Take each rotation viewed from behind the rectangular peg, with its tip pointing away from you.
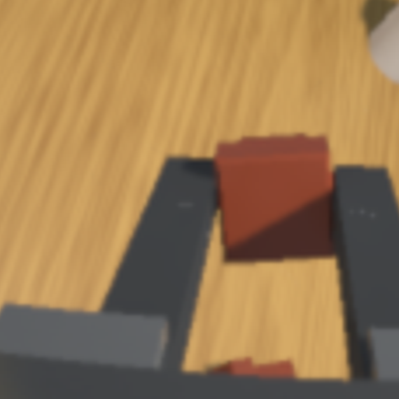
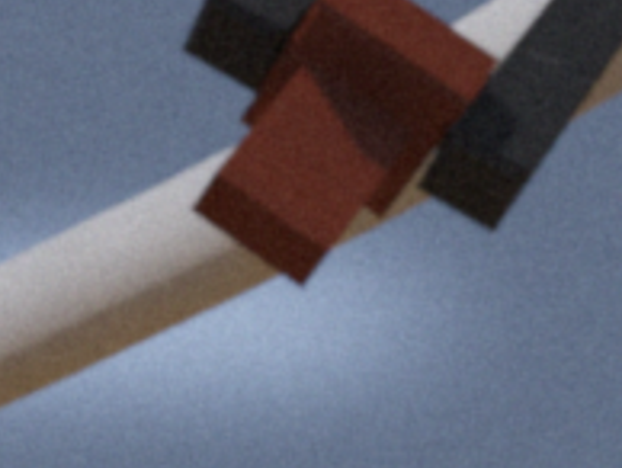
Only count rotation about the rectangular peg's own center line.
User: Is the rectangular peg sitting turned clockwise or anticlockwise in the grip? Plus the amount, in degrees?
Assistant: 6° anticlockwise
